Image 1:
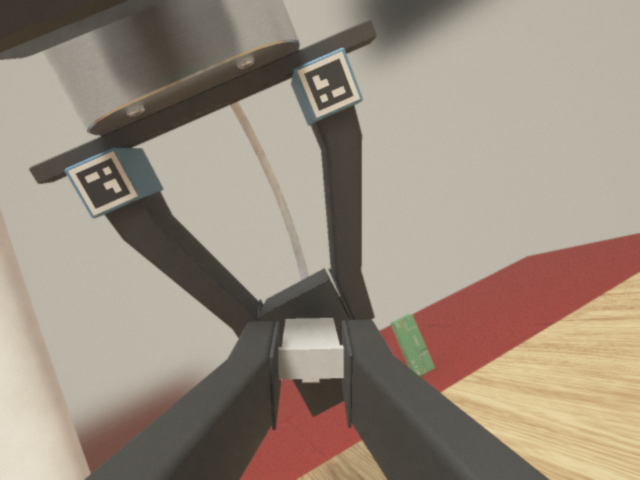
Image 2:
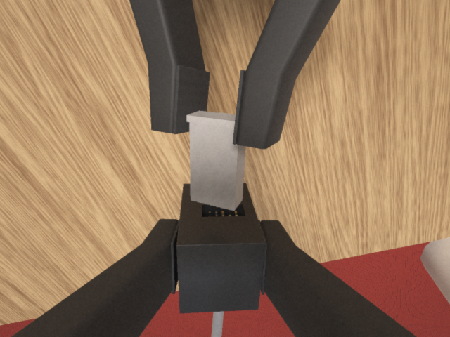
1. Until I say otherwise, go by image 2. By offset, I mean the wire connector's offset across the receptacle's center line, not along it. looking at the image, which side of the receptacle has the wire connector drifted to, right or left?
left
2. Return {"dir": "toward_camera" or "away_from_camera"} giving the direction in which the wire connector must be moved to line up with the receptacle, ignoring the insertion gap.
{"dir": "away_from_camera"}
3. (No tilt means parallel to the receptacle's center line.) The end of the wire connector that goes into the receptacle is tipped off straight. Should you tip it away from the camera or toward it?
away
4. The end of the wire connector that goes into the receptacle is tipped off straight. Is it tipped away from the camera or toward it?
toward
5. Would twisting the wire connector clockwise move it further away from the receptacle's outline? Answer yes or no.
Yes
